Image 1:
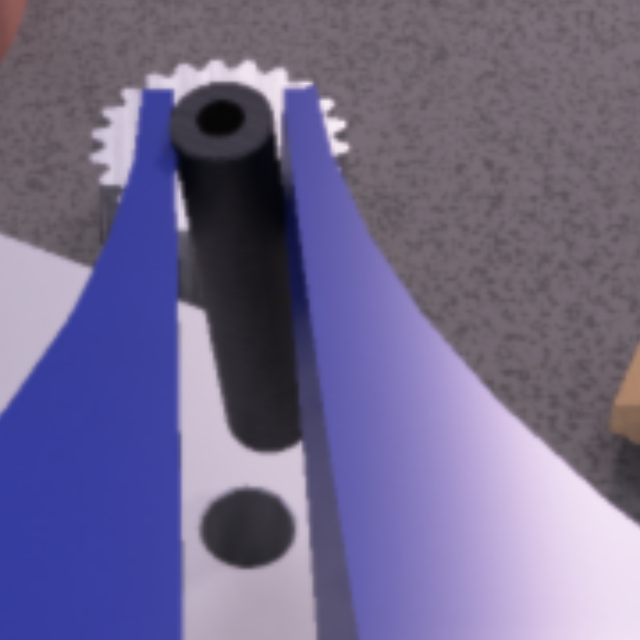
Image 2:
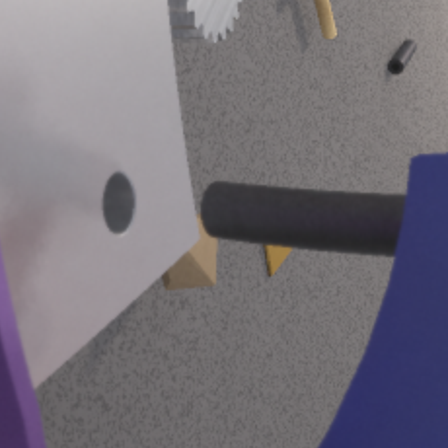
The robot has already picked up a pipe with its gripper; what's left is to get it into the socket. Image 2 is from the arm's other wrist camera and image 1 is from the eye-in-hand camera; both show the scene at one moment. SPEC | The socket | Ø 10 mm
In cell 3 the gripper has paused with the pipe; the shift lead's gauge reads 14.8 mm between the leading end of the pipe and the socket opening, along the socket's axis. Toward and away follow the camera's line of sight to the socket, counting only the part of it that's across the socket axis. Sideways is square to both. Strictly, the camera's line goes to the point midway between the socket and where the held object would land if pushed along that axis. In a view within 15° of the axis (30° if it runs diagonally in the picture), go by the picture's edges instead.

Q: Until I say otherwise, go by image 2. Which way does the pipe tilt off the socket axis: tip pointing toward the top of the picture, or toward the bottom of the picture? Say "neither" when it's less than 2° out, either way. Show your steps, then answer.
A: Tip at (216, 209)
20 mm back along its center line: (336, 221)
If it were straight, that would be at (343, 213)
The difference has a component of 8.2 px toward the bottom of the picture
At about 6.69 px/mm, that's 8.2 / 6.69 = 1.2 mm
Its rear end leans asin(1.2 / 20) = 3° that way, so its tip points toward the top of the picture
Final answer: up

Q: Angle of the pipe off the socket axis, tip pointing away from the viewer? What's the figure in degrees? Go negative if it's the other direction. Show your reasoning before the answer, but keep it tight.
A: Tip at (216, 209)
20 mm back along its center line: (336, 221)
If it were straight, that would be at (343, 213)
The difference has a component of 5.5 px toward the viewer
At about 1.89 px/mm, that's 5.5 / 1.89 = 2.9 mm
Its rear end leans asin(2.9 / 20) = 8° that way, so its tip points away from the viewer
Final answer: 8

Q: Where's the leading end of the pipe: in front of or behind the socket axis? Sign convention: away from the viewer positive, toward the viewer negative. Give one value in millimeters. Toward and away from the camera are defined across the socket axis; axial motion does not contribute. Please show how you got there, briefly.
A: Image 2: tip at (216, 209), socket at (120, 203)
Image 1: tip at (269, 414), socket at (247, 526)
Let g be the gap along the axis, d the offset away from image 2's camera, and s the offset downward in image 2
s ≈ -0.3 mm
In image 2 it looks 14.7 mm out along the axis: 0.86 g + 0.51 d = 14.7
In image 1 it looks 2.8 mm across the axis (right is positive): 0.79 d + 0.62 s = 2.8
Solving: g = 14.9 mm, d = 3.8 mm
Final answer: 3.8
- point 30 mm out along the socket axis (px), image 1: (238, 332)
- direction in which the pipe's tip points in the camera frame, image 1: [0.14, 0.71, 0.69]
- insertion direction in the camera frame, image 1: [0.06, 0.81, 0.59]
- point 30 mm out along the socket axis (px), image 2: (304, 215)
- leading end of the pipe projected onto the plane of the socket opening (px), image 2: (132, 202)
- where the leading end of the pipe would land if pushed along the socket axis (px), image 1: (272, 505)
